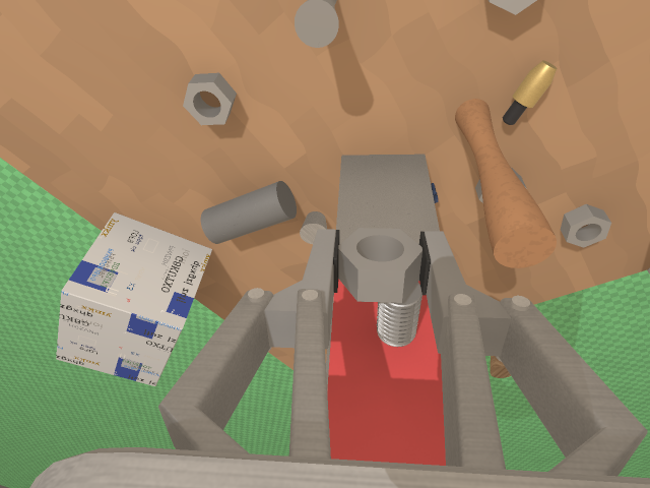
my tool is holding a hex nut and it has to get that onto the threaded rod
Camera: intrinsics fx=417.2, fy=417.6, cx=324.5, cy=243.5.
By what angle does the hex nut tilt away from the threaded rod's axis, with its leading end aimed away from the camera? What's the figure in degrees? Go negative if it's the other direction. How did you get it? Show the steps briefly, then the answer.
If it were straight, the hex nut would be seen about 42° from end-on
It's seen about 52° from end-on
Its tail end leans 52 - 42 = 10° further from the camera, so its leading end points nearer to the camera
Final answer: -10
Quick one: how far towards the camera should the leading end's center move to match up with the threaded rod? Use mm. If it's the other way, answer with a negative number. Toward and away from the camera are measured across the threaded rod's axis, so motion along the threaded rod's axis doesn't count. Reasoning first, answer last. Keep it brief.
Leading end at [378, 279], threaded rod at [400, 289]
Gap along the axis ≈ 2.5 mm
Pushed straight on, it lands at [378, 283]
Its miss has a component of 3.4 px further from the camera
Scale that way ≈ 2.11 px/mm
Offset = 3.4 / 2.11 = 1.6 mm
Final answer: 1.6
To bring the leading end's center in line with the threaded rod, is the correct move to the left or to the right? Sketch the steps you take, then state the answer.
Leading end at [378, 279], threaded rod at [400, 289]
Gap along the axis ≈ 2.5 mm
Pushed straight on, it lands at [378, 283]
Its miss has a component of 22.7 px to the left
Scale that way ≈ 2.8 px/mm
Offset = 22.7 / 2.8 = 8.1 mm
Final answer: right
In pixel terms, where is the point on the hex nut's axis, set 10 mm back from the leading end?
[379, 256]
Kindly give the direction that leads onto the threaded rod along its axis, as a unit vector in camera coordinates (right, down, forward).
[0.06, 0.72, 0.69]
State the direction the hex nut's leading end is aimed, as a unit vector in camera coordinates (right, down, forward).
[0.03, 0.83, 0.55]
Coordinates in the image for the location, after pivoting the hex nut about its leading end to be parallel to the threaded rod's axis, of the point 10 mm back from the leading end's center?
[379, 259]
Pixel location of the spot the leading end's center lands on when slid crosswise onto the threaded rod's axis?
[401, 284]
